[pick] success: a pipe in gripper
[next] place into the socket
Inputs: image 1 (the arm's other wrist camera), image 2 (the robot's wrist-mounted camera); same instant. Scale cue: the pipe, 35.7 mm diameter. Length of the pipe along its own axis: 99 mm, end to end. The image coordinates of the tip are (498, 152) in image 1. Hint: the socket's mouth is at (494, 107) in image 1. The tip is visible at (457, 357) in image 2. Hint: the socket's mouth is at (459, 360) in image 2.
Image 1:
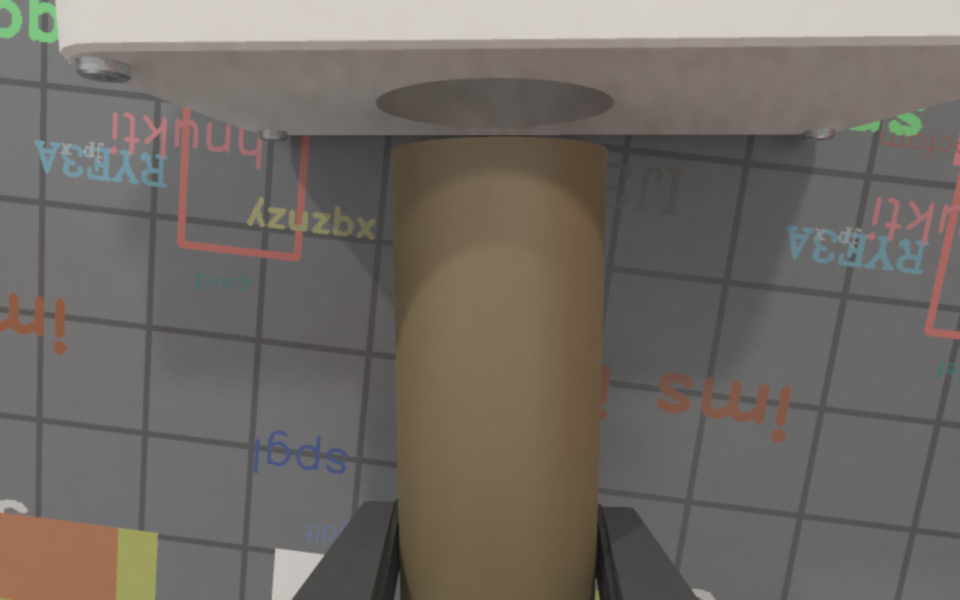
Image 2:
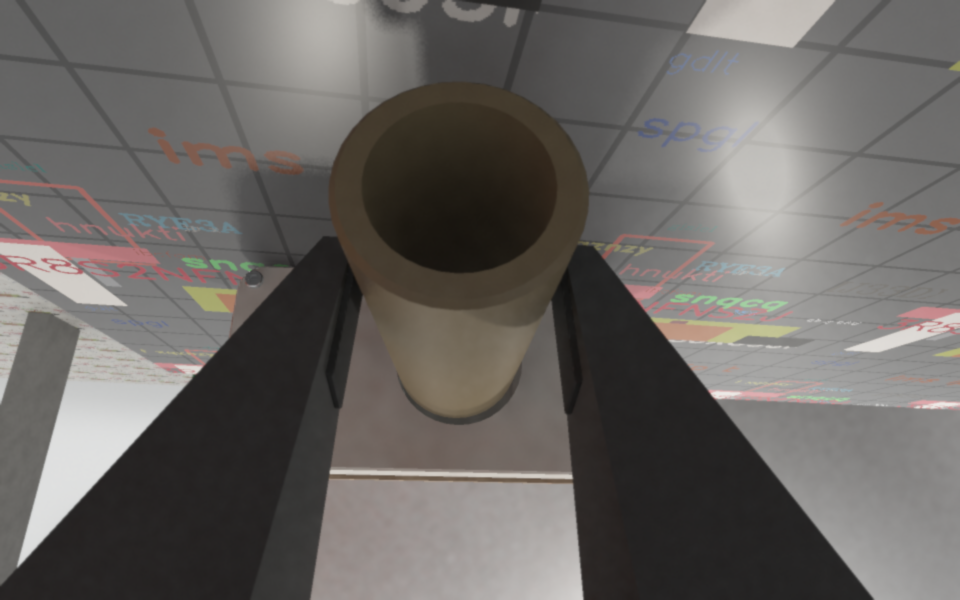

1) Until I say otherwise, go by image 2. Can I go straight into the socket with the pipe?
Yes. It's lined up and straight, so slide it straight in.
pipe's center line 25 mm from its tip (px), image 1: (498, 300)
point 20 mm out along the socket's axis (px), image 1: (493, 227)
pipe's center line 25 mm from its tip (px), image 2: (457, 334)
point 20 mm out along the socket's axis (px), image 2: (460, 344)
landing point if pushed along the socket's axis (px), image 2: (456, 363)
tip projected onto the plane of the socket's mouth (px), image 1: (499, 106)

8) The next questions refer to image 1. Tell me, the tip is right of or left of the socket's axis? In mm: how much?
right, 1 mm

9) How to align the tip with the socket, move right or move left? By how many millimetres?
left, 1 mm
